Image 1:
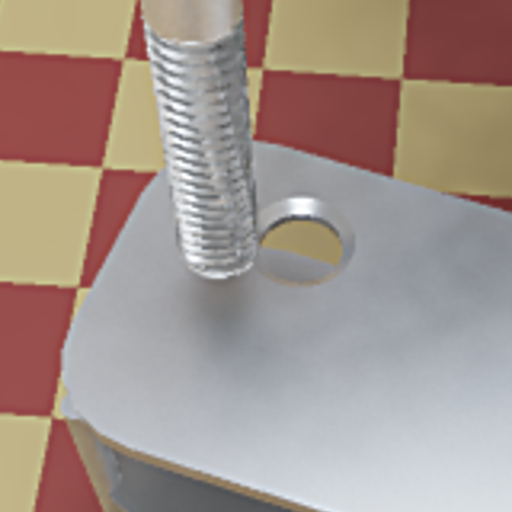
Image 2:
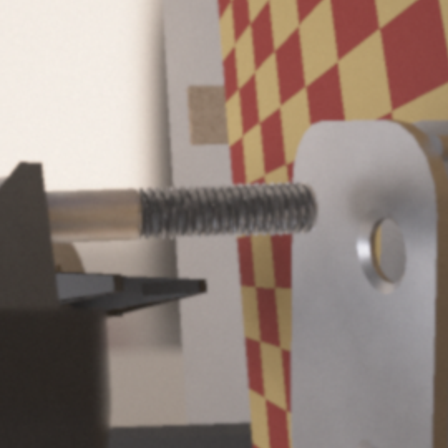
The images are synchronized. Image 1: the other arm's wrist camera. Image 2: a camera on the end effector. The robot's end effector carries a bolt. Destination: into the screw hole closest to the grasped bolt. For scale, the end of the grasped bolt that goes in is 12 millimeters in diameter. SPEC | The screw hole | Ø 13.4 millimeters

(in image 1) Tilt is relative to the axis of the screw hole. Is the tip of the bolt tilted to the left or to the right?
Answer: The tip is tilted to the left.
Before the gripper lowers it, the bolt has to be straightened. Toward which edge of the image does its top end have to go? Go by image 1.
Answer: Left
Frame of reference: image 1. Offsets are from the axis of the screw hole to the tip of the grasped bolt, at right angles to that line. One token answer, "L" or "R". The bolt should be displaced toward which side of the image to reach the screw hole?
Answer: R
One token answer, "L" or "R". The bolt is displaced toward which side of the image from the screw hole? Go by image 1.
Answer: L
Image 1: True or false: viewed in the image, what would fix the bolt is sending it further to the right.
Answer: True
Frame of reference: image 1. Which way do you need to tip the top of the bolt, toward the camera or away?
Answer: toward
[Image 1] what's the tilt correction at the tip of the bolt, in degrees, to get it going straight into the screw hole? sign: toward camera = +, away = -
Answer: -2°
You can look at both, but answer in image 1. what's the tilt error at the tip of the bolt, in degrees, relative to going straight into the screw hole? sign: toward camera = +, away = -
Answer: +2°
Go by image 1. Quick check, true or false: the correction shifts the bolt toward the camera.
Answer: False
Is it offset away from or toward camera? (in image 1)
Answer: Toward
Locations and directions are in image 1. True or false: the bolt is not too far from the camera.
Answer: True
